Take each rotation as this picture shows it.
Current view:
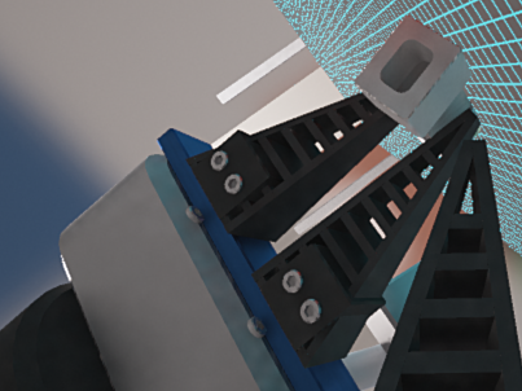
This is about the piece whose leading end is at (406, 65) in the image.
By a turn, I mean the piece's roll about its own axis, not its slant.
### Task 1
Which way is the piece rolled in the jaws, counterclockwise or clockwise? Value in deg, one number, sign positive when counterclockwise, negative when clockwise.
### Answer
13
